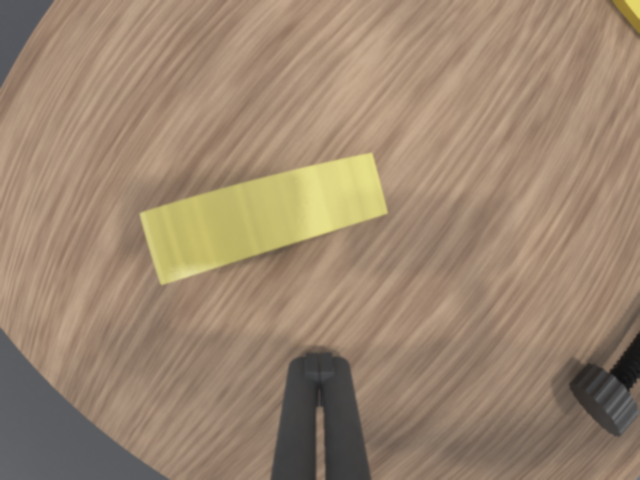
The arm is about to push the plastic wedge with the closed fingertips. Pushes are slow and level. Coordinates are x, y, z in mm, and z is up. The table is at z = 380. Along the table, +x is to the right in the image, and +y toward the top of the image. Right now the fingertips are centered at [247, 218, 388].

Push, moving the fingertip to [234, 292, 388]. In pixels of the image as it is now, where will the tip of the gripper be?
[283, 186]

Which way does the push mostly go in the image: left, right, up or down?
up

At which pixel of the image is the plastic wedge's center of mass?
[246, 219]

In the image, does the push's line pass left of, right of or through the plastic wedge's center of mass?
Right of it

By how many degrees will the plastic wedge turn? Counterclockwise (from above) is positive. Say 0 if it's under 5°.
46

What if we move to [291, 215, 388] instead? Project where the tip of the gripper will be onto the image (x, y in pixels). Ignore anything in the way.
[421, 370]

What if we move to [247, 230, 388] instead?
[319, 344]
